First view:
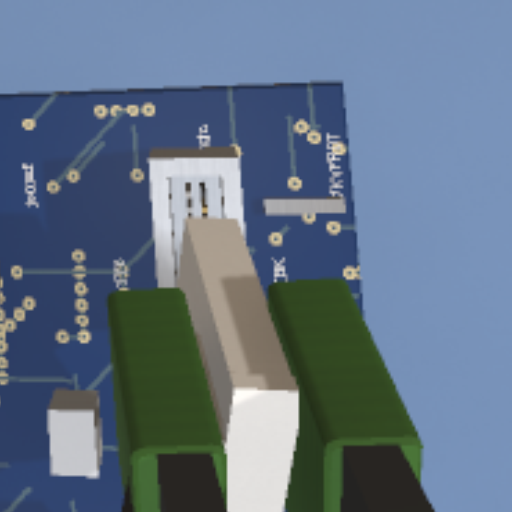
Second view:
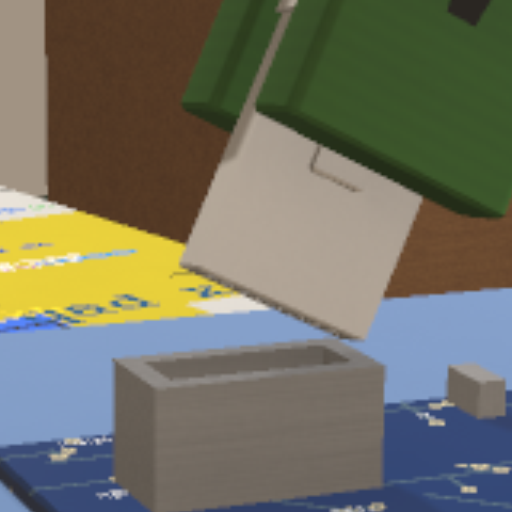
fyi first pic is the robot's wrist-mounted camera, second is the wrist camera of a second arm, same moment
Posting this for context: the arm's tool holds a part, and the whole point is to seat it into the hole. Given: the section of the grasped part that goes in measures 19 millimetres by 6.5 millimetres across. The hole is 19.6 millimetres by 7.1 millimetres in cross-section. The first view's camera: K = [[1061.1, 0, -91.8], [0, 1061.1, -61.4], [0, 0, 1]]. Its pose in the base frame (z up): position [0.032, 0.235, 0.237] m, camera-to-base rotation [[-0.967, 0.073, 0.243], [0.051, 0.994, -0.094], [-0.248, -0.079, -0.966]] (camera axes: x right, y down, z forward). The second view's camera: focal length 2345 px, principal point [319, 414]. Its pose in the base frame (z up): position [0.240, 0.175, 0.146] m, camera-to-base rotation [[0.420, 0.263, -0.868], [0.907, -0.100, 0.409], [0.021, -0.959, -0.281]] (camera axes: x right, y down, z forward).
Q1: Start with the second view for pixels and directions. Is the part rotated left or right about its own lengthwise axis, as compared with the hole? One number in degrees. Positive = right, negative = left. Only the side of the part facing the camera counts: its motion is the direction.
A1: -7
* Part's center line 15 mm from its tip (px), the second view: [327, 166]
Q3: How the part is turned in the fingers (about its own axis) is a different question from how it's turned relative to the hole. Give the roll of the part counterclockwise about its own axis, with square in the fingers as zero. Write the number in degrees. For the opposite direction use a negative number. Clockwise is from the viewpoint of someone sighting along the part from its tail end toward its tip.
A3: -7
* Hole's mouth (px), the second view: [248, 362]
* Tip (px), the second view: [270, 304]
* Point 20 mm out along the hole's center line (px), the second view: [251, 164]
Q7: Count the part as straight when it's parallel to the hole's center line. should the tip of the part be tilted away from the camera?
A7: yes
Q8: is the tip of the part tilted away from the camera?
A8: no
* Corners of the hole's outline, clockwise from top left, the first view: [167, 176], [221, 175], [233, 324], [178, 323]
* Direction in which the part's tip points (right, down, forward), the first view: [0.06, -0.38, 0.92]
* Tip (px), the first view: [202, 276]
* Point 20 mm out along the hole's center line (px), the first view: [203, 284]
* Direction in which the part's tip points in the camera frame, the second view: [-0.38, 0.92, -0.06]
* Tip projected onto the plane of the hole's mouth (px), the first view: [202, 267]
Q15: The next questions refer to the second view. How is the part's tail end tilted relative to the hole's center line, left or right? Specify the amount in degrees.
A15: Right, 21 deg
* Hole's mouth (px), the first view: [200, 249]
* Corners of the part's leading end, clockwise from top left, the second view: [177, 266], [196, 268], [364, 342], [341, 339]
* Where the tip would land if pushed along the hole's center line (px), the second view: [270, 359]
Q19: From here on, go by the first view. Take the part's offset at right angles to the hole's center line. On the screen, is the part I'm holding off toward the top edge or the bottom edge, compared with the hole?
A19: bottom
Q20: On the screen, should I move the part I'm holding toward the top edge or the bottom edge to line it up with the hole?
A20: top
